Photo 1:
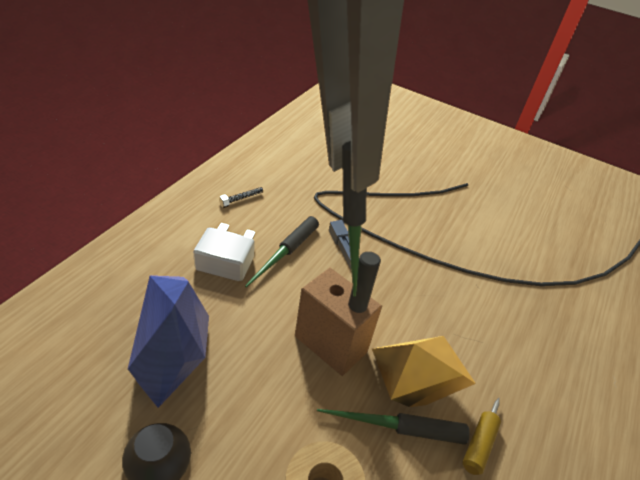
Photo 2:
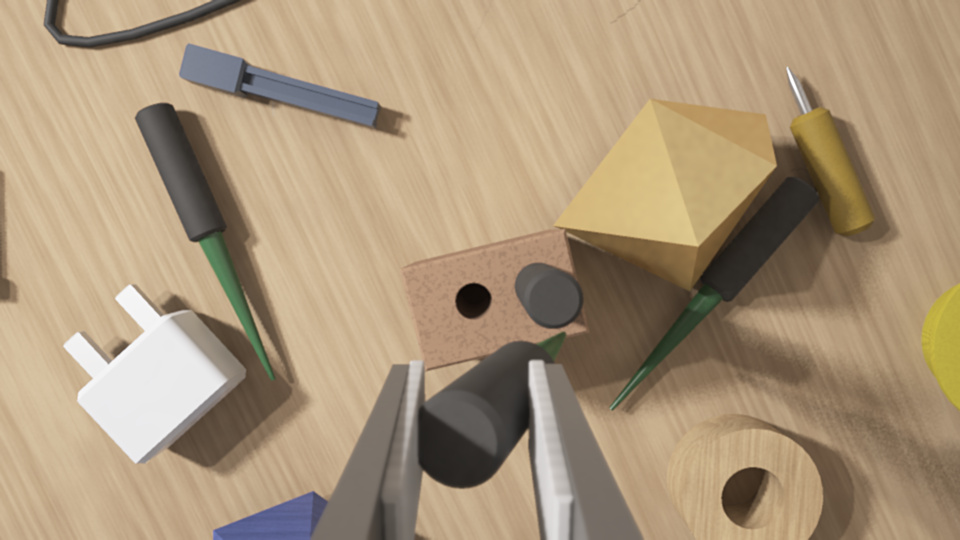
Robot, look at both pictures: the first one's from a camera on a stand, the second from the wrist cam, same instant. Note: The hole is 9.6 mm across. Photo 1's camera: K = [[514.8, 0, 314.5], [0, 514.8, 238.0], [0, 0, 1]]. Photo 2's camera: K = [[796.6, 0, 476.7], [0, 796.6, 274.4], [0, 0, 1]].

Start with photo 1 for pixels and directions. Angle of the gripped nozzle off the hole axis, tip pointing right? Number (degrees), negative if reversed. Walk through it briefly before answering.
Tip at (354, 295)
50 mm back along its center line: (354, 220)
If it were straight, that would be at (370, 232)
The difference has a component of 18.4 px left
At about 1.95 px/mm, that's 18.4 / 1.95 = 9.4 mm
Its back end leans asin(9.4 / 50) = 11° that way, so its tip points right
Answer: 11

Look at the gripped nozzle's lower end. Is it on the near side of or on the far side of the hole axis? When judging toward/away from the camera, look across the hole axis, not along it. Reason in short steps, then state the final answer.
Tip at (354, 295), hole at (336, 290)
Gap along the axis ≈ 20.5 mm
Pushed straight in, it lands at (348, 317)
Its miss has a component of 23.4 px to the near side
Scale that way ≈ 1.25 px/mm
Offset = 23.4 / 1.25 = 18.7 mm
Answer: Near side

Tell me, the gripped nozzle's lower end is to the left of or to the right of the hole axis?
Right

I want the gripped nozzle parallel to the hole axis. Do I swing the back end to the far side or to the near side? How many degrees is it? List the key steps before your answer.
Tip at (354, 295)
50 mm back along its center line: (354, 220)
If it were straight, that would be at (370, 232)
The difference has a component of 10.0 px to the far side
At about 1.28 px/mm, that's 10.0 / 1.28 = 7.8 mm
Its back end leans asin(7.8 / 50) = 9° that way, so its tip points to the near side
Answer: Near side, 9 deg

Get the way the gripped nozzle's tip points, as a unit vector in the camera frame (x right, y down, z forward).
[0.04, 0.84, 0.54]

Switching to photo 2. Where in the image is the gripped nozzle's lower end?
(563, 334)

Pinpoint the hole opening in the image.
(473, 301)

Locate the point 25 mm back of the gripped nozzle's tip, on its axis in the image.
(546, 351)

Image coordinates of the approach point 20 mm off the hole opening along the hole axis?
(473, 308)

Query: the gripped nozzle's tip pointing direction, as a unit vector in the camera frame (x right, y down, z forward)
[0.25, -0.07, 0.97]

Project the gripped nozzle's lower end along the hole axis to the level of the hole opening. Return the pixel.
(554, 324)

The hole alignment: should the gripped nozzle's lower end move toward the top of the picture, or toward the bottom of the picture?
Up

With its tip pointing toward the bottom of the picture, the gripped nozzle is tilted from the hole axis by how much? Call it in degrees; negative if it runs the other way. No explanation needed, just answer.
-1

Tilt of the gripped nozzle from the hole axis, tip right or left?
Right

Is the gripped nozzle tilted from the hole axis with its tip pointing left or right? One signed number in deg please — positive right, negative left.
14
